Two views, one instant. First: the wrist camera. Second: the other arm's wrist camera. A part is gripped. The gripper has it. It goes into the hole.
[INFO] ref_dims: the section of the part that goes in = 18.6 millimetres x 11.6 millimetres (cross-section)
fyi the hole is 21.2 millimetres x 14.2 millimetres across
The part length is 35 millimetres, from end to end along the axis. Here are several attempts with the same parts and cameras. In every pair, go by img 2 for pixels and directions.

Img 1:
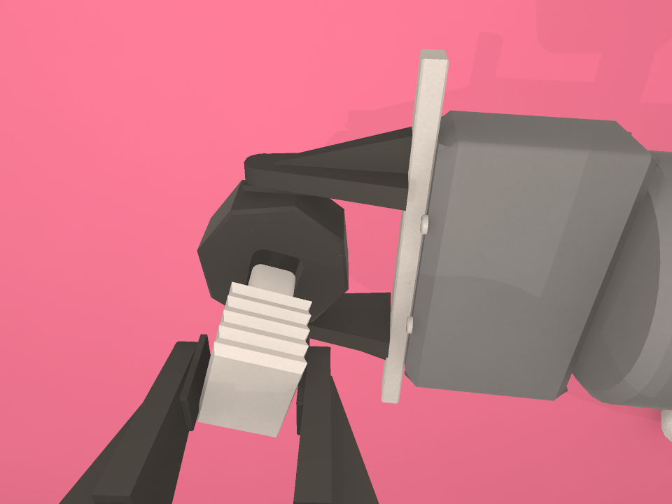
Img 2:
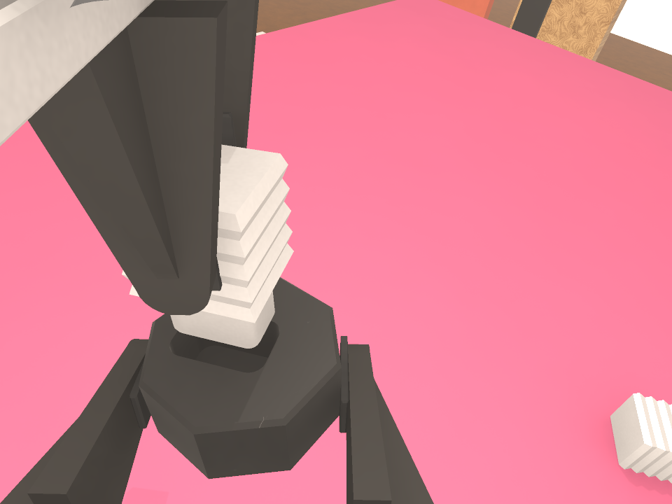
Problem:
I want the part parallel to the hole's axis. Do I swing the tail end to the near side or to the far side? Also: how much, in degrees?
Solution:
0°
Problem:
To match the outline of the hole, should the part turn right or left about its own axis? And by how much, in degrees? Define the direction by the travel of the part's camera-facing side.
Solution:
0°
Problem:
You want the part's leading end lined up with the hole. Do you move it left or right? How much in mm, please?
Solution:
left, 1 mm

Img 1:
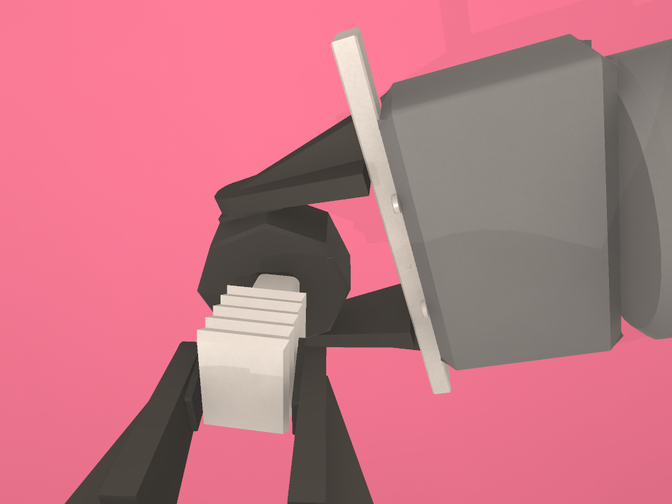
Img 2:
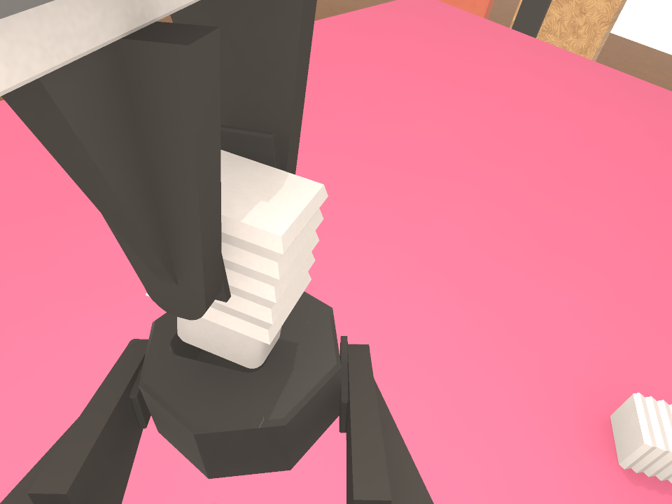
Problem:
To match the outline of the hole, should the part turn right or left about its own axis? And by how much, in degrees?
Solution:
right, 3°
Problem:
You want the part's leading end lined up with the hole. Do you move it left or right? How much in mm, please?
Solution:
left, 1 mm

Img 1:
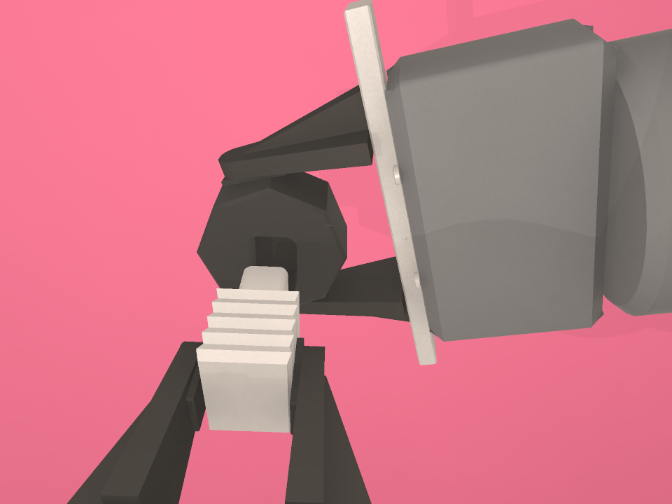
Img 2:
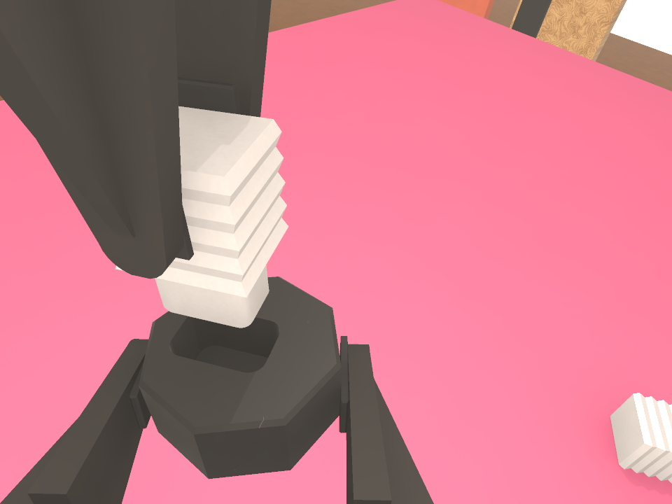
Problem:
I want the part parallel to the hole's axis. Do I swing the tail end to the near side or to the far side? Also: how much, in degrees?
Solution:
0°
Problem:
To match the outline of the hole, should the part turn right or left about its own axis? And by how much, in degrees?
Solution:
0°
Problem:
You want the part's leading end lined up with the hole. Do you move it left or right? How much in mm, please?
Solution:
0 mm

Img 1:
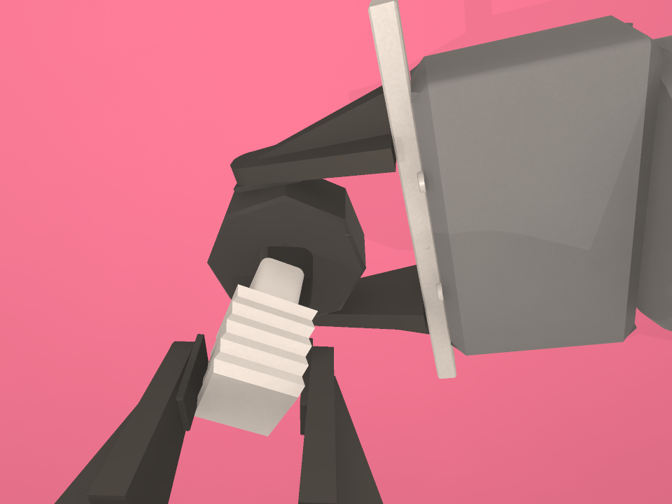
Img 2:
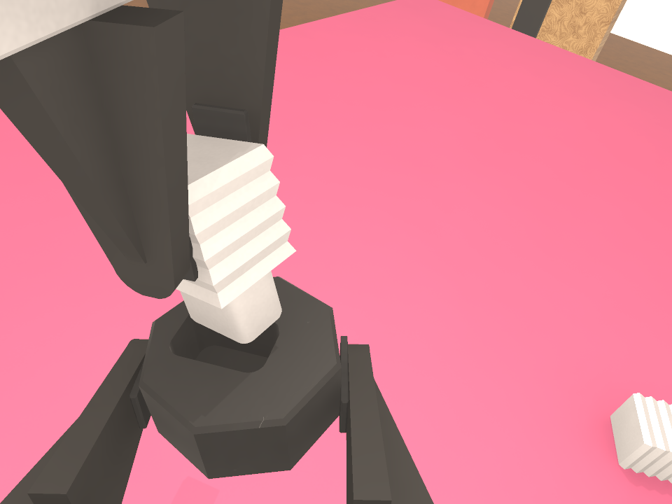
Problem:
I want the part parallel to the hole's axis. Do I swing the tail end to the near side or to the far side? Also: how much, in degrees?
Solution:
near side, 10°
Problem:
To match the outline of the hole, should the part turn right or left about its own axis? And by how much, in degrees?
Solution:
right, 21°
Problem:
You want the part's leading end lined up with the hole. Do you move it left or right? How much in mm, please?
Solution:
left, 3 mm
